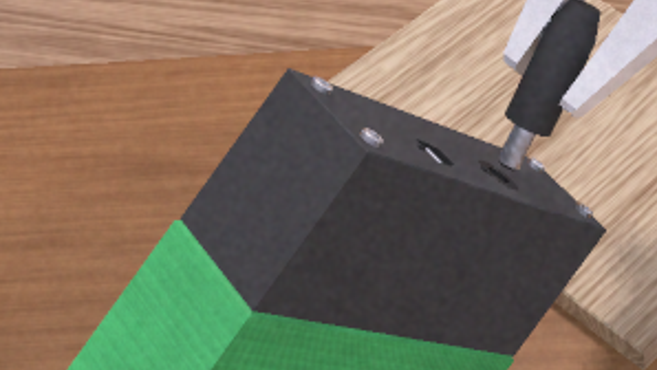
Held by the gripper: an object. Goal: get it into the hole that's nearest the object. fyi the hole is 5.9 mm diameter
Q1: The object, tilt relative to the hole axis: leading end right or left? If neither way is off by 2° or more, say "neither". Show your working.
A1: Leading end at (507, 166)
30 mm back along its center line: (563, 50)
If it were straight, that would be at (584, 60)
The difference has a component of 22.9 px left
At about 4.44 px/mm, that's 22.9 / 4.44 = 5.2 mm
Its rear end leans asin(5.2 / 30) = 10° that way, so its leading end points right
So: right
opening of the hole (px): (498, 175)
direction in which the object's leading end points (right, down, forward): [-0.43, 0.89, 0.14]
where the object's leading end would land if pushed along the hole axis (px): (498, 177)
